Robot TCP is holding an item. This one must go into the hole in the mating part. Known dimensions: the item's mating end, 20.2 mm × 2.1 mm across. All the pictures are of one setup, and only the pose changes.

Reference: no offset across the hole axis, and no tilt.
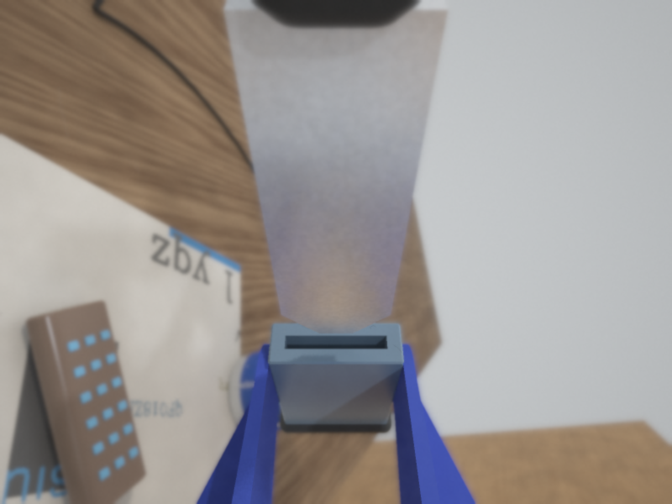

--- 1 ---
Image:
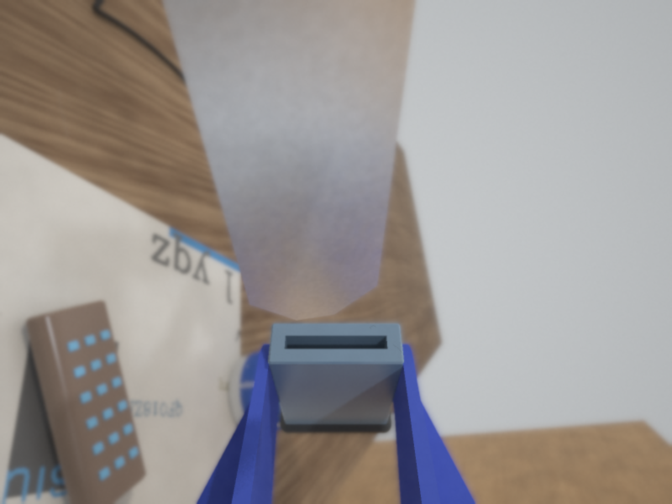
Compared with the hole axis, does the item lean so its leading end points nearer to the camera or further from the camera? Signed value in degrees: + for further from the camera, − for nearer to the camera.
0

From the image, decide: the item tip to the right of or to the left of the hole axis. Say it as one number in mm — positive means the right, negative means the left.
-3.7

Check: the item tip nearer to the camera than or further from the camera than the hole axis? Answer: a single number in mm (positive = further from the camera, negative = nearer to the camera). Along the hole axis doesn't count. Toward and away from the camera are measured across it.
-3.8
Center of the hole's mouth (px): (335,342)

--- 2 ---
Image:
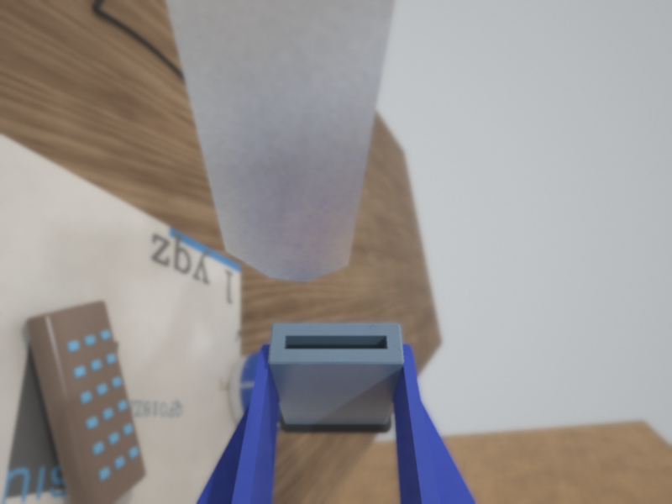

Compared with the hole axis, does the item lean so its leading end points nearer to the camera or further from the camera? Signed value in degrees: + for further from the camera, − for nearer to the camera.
+5

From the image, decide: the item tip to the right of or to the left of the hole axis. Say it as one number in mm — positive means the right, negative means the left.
-8.1

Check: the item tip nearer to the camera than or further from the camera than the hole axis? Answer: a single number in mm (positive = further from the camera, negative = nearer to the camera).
+4.1
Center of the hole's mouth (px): (335,342)

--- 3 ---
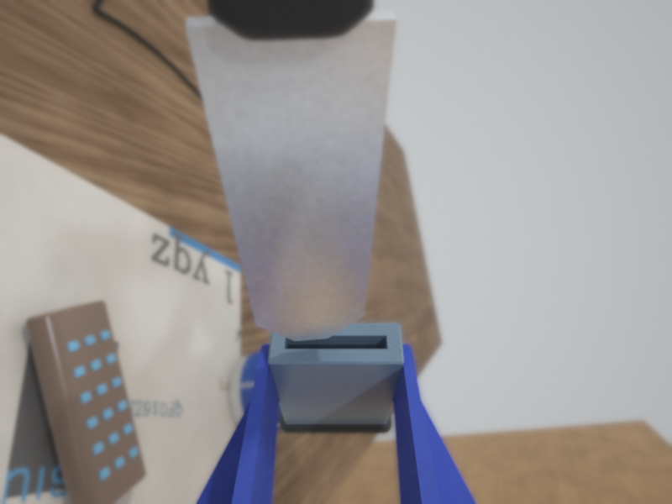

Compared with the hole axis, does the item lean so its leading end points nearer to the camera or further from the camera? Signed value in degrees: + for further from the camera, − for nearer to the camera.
-2

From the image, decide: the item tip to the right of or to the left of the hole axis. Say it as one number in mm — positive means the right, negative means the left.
-5.0

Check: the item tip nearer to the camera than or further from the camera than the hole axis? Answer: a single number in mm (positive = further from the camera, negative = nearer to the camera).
-0.1
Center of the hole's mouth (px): (335,342)

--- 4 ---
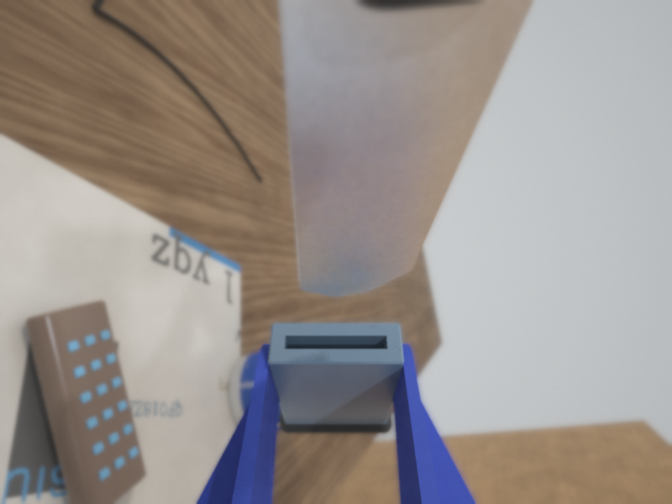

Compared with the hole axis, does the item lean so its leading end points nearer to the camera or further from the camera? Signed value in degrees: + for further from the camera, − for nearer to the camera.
+11

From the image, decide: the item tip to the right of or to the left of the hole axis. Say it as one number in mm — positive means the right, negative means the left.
+3.0

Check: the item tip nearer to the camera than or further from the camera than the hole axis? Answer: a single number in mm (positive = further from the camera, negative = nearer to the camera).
+5.0
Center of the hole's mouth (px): (335,342)

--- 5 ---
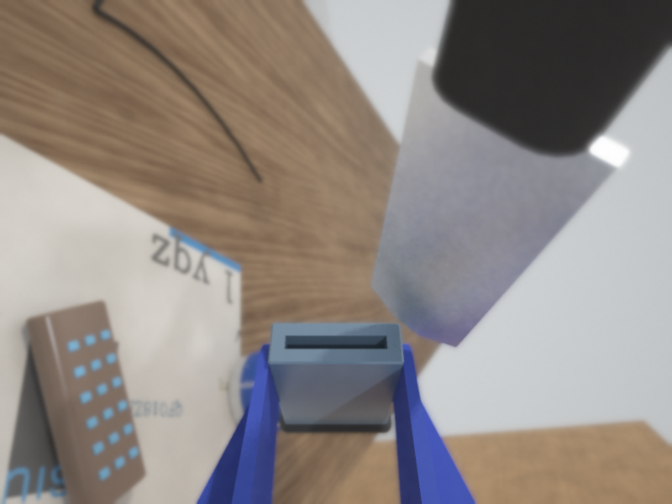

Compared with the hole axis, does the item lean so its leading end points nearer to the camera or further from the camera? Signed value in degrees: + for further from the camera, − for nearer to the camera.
+10

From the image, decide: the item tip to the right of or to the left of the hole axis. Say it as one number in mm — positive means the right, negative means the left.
+14.5

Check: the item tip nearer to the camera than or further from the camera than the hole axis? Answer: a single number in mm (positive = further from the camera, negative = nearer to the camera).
+6.2
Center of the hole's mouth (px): (335,342)

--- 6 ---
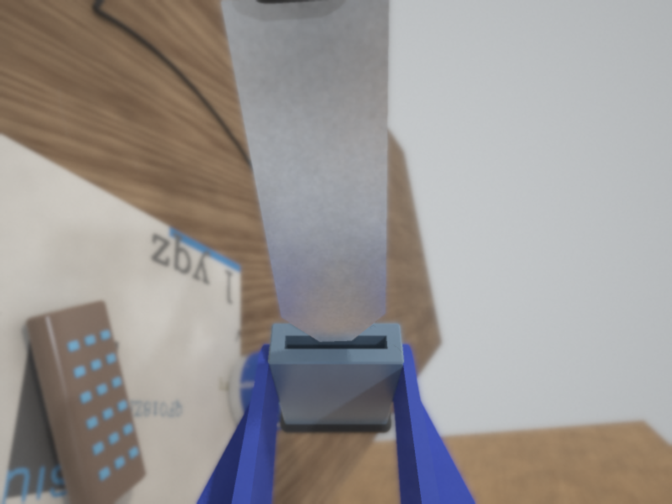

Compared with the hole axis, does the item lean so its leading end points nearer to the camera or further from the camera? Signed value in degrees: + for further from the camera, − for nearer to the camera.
-14

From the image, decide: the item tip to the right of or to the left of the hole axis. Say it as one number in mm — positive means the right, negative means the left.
-0.1

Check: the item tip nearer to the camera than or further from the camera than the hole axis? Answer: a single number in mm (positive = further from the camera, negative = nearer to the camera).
0.0
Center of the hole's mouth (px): (335,342)

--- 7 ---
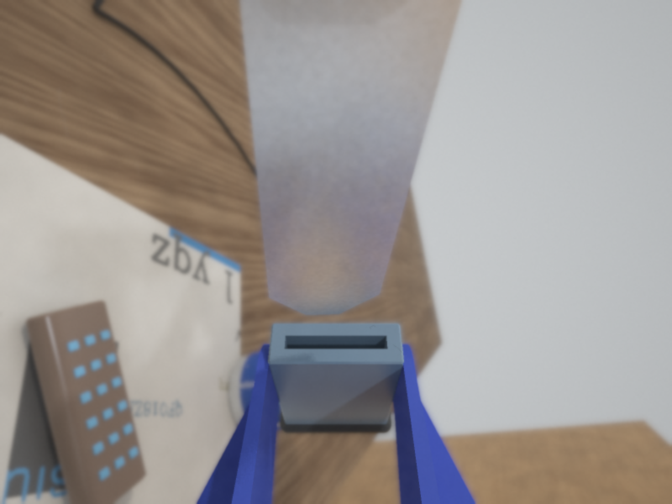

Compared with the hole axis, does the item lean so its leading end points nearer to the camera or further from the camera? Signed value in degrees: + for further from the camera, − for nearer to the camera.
+2

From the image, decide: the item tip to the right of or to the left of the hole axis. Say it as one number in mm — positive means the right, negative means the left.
-2.5

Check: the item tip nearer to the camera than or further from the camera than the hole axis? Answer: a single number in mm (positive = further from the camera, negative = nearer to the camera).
+2.4
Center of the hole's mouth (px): (335,342)
